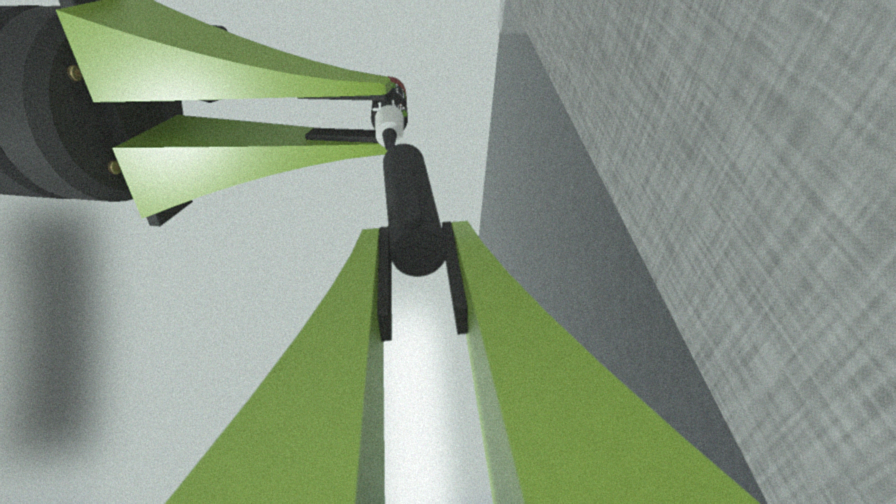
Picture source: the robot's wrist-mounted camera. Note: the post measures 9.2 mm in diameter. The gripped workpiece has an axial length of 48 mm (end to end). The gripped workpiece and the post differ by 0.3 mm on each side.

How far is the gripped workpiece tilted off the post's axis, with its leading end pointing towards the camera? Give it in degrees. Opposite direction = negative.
+0.1

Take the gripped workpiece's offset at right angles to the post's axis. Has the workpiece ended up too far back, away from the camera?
Yes

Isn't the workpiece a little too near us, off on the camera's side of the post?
No

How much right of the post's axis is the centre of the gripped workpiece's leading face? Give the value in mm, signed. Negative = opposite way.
+3.8

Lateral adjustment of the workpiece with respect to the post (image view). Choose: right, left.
Left

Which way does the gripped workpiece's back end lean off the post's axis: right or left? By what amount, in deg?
Right, 2.6°

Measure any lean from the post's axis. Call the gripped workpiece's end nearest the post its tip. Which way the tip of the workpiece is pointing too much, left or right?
It points too much to the left.
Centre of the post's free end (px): (389, 146)
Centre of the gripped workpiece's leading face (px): (403, 162)
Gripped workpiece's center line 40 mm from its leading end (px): (415, 234)
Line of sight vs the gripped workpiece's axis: 23.3°
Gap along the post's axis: 6.1 mm
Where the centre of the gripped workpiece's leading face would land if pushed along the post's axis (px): (403, 154)
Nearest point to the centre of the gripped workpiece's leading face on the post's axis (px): (389, 154)
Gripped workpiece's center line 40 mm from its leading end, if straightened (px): (407, 234)
